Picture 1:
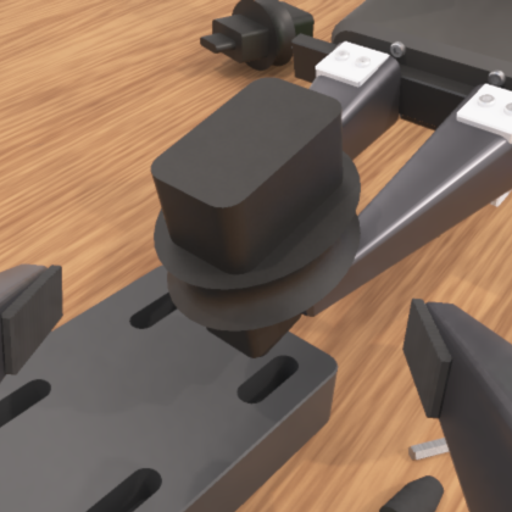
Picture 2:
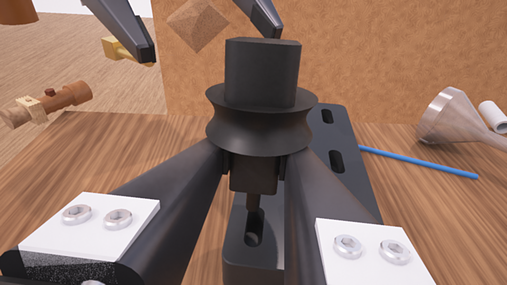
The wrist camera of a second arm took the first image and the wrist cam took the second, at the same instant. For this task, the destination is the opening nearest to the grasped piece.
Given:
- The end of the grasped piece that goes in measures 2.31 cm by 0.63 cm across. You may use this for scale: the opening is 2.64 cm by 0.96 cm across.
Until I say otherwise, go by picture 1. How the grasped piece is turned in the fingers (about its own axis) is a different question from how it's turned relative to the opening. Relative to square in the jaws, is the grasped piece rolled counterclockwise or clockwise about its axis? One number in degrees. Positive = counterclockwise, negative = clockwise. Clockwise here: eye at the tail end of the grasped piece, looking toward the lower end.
0
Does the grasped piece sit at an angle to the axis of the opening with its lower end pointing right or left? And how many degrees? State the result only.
Right, 8°
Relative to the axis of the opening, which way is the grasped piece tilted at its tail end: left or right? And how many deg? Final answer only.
Left, 8°
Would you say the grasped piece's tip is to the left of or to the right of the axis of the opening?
Right
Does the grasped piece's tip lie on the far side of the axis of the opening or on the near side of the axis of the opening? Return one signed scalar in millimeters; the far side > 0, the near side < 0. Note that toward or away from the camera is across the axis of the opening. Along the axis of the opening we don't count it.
-0.5
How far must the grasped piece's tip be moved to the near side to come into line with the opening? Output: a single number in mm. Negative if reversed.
-0.5
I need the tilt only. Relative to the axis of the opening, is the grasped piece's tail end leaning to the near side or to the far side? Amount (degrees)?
Near side, 11°
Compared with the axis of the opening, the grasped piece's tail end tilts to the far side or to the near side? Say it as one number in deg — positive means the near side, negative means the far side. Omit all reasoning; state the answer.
11
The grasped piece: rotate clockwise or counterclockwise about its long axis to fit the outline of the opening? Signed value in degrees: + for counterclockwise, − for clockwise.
0
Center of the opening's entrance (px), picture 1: [268, 378]
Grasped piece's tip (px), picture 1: [275, 331]
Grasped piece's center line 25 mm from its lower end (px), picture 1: [267, 278]
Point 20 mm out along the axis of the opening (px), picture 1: [271, 333]
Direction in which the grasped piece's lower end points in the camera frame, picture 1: [0.15, 0.62, 0.77]
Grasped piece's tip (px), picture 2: [254, 198]
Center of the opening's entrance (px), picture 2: [254, 225]
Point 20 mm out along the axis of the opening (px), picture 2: [256, 200]
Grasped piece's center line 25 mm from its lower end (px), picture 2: [257, 152]
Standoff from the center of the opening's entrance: 21.5 mm
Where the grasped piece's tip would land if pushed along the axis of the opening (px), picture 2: [252, 225]
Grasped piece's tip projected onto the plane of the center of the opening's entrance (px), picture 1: [272, 380]
